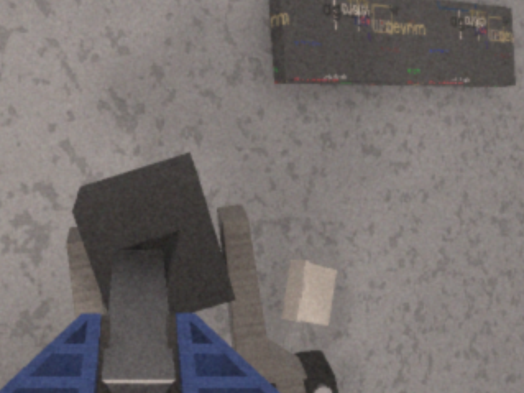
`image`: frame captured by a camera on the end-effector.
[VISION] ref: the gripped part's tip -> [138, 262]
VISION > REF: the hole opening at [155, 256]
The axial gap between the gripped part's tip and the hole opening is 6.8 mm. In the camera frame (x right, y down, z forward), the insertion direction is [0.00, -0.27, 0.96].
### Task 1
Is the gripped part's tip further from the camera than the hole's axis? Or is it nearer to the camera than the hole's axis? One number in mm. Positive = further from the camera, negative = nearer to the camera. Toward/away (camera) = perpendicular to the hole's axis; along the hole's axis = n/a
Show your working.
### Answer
Tip at [138, 262], hole at [155, 256]
Gap along the axis ≈ 6.8 mm
Pushed straight in, it lands at [138, 252]
Its miss has a component of 4.6 px nearer to the camera
Scale that way ≈ 4.37 px/mm
Offset = 4.6 / 4.37 = 1.1 mm
=> -1.1
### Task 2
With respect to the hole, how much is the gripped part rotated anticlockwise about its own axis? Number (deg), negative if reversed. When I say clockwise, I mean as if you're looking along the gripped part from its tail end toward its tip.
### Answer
-18
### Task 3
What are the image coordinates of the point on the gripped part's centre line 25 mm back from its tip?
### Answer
[138, 308]
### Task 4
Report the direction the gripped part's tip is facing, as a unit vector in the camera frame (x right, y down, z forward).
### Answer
[0.00, -0.27, 0.96]
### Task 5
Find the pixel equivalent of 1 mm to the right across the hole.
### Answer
4.6
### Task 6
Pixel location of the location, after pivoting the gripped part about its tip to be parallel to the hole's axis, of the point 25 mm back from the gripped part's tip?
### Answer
[138, 308]
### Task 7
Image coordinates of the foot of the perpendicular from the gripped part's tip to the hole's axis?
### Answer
[155, 266]
